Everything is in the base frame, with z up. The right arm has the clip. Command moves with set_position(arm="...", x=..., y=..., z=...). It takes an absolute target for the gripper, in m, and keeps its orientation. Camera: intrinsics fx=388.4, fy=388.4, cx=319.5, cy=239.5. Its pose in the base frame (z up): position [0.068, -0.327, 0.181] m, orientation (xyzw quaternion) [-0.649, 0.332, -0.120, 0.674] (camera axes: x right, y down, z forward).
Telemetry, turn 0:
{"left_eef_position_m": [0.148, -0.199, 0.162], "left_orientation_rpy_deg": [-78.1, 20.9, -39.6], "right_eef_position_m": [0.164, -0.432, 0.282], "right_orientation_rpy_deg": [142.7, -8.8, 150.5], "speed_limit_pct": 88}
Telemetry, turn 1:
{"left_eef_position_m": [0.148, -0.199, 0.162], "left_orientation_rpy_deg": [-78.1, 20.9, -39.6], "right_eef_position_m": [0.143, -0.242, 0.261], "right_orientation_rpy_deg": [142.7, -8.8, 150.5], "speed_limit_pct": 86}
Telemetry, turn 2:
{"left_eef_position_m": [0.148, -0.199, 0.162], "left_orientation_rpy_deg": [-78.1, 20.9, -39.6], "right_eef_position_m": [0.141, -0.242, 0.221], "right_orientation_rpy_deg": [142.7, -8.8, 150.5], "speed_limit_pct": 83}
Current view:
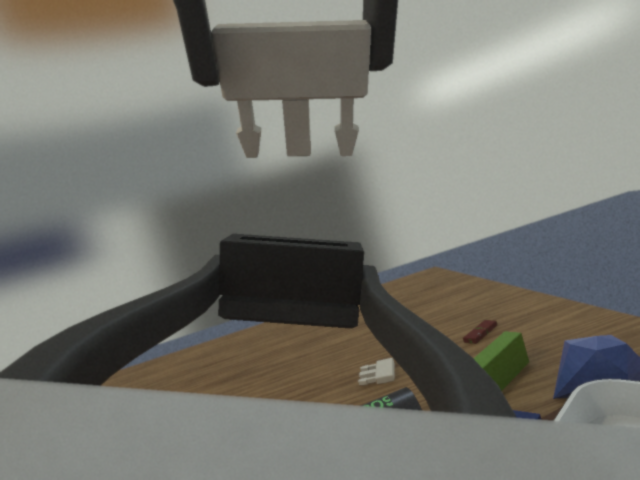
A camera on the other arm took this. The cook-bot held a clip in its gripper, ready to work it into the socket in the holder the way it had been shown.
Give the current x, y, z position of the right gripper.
[0.141, -0.242, 0.221]

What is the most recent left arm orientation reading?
[-78.1, 20.9, -39.6]
